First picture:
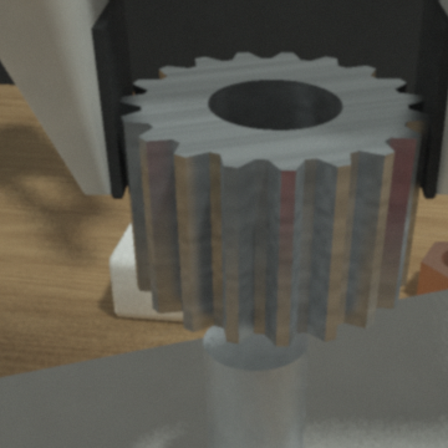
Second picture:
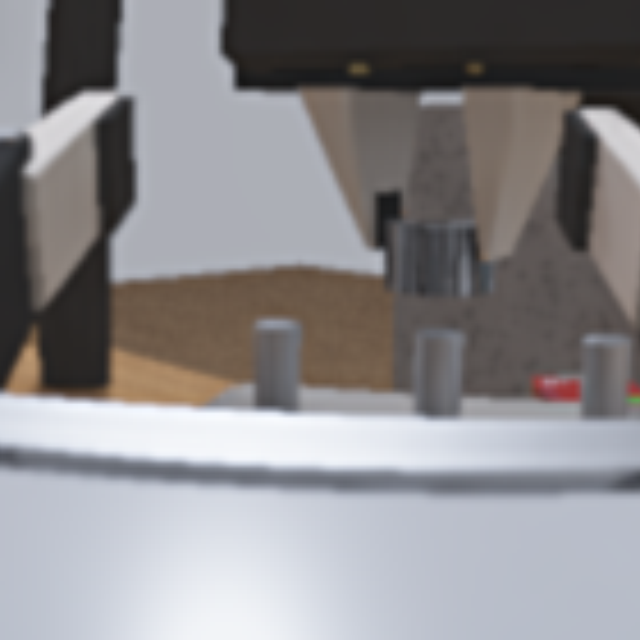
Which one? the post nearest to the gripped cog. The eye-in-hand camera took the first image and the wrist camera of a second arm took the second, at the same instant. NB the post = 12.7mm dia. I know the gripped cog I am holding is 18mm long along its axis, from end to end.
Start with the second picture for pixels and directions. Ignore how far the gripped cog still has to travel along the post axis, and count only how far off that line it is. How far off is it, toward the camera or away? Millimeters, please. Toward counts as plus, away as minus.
-3.0 mm

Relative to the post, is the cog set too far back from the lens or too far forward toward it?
Too far back from the lens, 3.0 mm.

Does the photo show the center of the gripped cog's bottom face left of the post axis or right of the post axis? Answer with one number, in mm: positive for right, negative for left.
-0.4

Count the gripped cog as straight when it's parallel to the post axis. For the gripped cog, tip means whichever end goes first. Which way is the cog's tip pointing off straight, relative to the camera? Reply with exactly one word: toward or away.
toward
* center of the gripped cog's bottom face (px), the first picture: (271, 267)
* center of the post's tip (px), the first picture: (255, 340)
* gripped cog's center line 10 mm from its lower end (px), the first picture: (273, 182)
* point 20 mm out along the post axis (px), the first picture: (254, 181)
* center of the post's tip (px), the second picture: (439, 333)
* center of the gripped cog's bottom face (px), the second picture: (438, 290)
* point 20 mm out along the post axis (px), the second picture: (441, 259)
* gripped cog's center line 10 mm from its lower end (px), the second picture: (439, 253)
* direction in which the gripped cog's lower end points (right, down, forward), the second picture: [-0.02, 1.00, -0.04]
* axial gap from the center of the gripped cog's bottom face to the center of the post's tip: 11.1 mm
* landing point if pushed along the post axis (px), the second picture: (437, 331)
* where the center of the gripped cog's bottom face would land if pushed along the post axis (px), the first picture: (270, 352)
